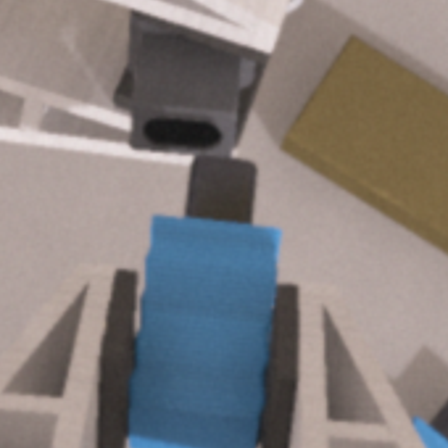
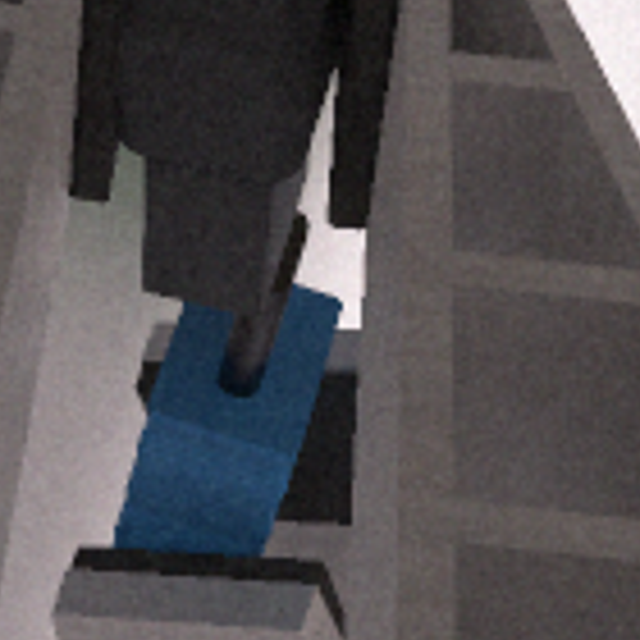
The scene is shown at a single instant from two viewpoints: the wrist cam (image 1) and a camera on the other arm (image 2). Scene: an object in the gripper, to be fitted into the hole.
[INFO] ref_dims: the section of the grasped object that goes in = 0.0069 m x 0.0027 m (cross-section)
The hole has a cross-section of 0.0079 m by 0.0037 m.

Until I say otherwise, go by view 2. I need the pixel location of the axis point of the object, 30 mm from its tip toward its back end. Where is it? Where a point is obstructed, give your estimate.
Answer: [194, 528]

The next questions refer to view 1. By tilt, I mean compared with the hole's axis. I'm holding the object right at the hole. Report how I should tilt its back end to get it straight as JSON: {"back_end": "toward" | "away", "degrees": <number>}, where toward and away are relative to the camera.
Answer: {"back_end": "toward", "degrees": 8}

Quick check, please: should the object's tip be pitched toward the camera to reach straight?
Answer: No

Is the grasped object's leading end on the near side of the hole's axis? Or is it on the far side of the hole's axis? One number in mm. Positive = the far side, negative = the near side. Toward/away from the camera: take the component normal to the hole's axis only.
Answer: -2.4

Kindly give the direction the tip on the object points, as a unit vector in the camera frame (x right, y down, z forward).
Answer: [0.08, -0.86, 0.50]

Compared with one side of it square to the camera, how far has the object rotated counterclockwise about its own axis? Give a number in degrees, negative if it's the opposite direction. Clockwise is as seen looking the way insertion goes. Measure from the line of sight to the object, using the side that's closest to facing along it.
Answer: 1

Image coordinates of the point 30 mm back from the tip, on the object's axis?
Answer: [193, 426]

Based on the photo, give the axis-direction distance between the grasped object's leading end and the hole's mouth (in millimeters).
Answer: 6.1 mm

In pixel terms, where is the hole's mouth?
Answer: [182, 134]

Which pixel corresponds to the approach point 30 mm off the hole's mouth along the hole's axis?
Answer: [155, 359]

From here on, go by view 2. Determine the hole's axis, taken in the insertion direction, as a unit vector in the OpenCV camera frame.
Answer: [0.06, -0.72, -0.69]

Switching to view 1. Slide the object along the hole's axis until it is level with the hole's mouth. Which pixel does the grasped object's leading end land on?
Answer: [228, 122]

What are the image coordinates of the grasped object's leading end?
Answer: [224, 164]

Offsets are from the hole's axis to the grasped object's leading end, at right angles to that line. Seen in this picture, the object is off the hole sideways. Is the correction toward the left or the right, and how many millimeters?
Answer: Toward the left, 4.6 mm

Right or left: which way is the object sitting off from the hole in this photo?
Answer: right

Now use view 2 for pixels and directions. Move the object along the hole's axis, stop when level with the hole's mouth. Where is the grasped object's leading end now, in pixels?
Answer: [285, 180]

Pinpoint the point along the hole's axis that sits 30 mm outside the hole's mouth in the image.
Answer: [207, 536]

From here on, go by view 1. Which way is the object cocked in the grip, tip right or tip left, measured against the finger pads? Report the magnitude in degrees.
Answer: right, 2 degrees

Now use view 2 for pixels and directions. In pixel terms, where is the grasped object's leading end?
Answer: [280, 249]

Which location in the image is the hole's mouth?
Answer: [226, 233]
